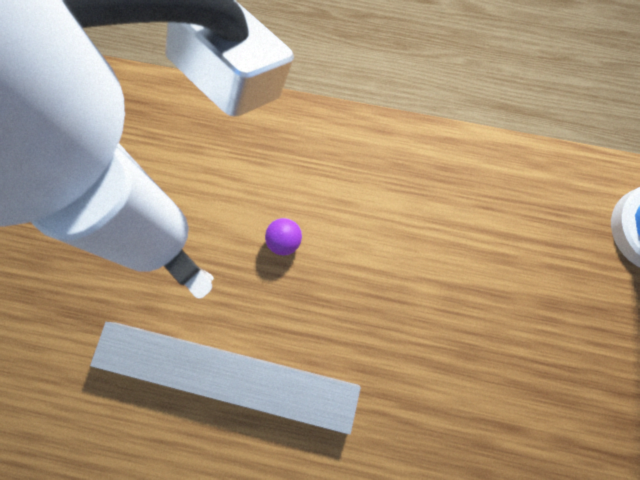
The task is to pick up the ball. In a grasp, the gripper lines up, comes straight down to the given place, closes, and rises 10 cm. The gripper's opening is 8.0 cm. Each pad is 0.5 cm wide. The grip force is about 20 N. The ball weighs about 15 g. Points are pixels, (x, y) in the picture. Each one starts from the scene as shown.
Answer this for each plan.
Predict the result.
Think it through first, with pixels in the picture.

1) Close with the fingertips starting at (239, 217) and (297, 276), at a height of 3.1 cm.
Way in: clear.
Between the pads: nothing. They close 0.4 cm to the side of it.
Answer: The fingers miss it, and close on air.

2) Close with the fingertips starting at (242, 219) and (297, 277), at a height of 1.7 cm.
Way in: clear.
The fingers overlap it by 1.0 cm from their tips.
They only catch its edge, so the first finger pushes it aside.
Answer: A finger catches its edge, and pushes it aside.

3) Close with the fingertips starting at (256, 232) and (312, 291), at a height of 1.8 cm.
Way in: clear.
The fingers overlap it by 1.1 cm from their tips.
They only catch its edge, so the first finger pushes it aside.
Answer: A finger catches its edge, and pushes it aside.
